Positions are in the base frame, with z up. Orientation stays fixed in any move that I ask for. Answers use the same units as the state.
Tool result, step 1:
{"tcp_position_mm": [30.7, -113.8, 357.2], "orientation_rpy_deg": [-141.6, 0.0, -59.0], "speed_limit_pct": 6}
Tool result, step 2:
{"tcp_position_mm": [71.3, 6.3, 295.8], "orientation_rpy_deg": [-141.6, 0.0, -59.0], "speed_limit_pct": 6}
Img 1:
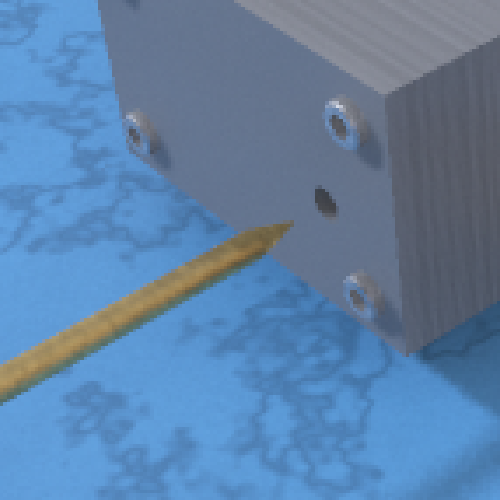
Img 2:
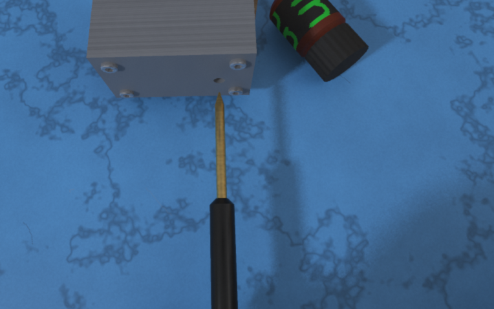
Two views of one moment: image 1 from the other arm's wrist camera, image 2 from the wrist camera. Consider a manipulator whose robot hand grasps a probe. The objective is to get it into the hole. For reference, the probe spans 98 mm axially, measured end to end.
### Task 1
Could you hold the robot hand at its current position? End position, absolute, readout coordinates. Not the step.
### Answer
[71.3, 6.3, 295.8]
